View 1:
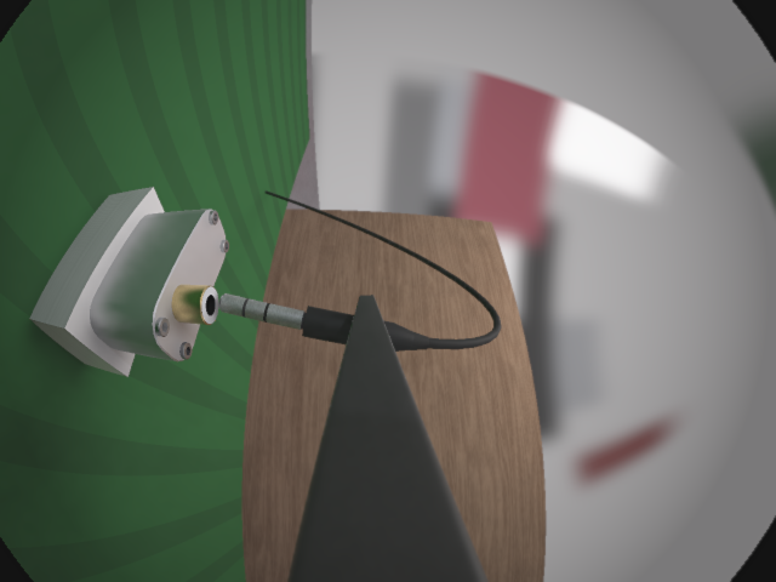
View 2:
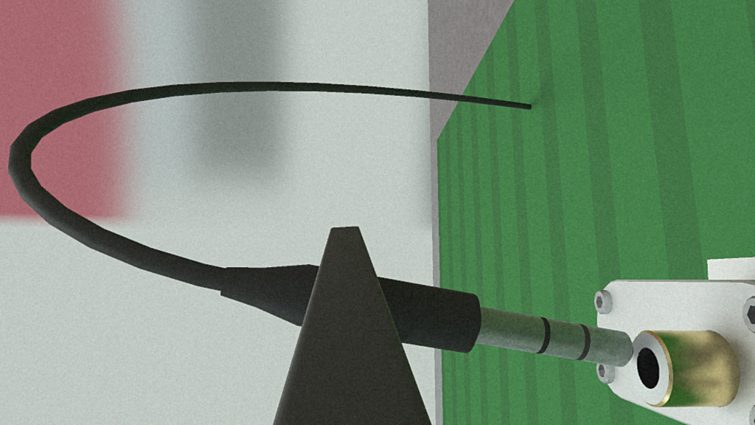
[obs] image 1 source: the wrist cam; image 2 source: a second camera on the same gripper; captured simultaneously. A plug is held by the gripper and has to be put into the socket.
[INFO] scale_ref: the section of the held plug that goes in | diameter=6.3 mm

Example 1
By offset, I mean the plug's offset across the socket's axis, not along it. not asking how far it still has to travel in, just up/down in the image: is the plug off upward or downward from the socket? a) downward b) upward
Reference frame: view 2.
b

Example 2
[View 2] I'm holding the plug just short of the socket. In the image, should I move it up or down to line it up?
down

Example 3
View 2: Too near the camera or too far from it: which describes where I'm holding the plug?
Too far from it.

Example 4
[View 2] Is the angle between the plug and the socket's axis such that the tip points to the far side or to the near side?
far side

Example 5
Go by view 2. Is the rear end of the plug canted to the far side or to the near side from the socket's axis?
near side
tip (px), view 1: x=221, y=302
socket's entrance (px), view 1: x=210, y=305
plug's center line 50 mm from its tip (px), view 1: x=364, y=332
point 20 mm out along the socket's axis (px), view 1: x=265, y=308
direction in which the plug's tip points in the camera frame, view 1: [-0.97, -0.20, -0.16]
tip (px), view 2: x=625, y=349
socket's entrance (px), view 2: x=648, y=368
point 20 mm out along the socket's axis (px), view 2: x=536, y=368
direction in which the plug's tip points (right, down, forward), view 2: [0.97, 0.19, 0.15]
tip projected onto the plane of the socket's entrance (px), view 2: x=637, y=349
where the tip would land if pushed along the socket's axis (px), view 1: x=216, y=301

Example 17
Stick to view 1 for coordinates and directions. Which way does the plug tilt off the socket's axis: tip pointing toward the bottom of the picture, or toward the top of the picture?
up

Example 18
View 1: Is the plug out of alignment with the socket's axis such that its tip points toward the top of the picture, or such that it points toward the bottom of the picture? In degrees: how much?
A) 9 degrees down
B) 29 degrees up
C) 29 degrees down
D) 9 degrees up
D

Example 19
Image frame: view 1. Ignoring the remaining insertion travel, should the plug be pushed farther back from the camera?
No.

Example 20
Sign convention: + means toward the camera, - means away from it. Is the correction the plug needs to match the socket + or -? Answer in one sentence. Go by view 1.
The correction is +.
